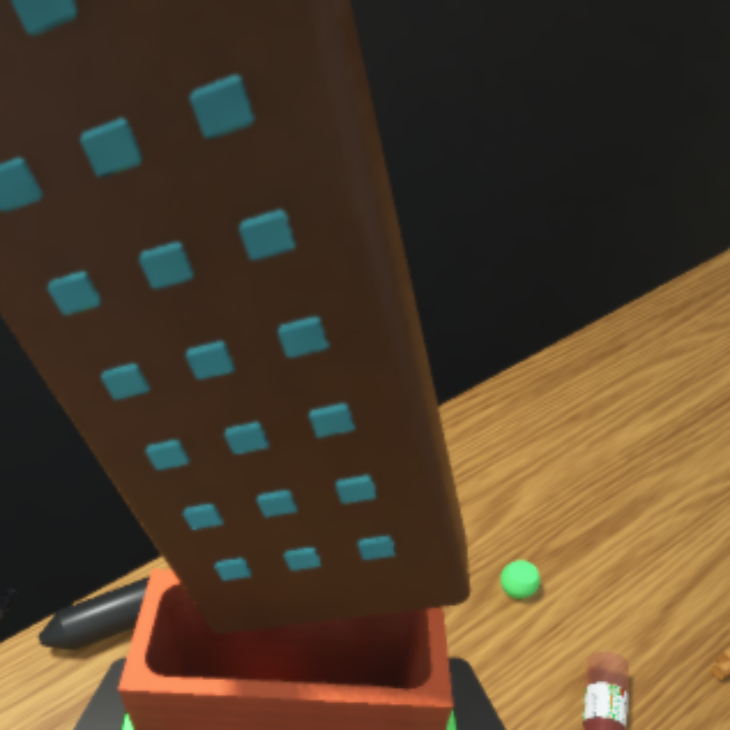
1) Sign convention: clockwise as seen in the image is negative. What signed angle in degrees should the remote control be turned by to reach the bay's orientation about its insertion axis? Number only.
2.3

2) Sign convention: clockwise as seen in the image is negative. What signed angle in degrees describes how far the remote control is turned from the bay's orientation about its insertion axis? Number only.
-2.3

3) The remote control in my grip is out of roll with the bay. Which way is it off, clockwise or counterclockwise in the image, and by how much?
Clockwise, by 2.3°.

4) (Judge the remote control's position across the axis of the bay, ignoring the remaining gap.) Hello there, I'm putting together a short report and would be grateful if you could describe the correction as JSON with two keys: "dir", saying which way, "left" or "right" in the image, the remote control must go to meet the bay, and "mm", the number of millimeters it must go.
{"dir": "left", "mm": 9}

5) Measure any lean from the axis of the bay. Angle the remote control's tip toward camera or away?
away

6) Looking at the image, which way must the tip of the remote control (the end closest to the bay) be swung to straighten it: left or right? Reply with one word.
left

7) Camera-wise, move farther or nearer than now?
Nearer
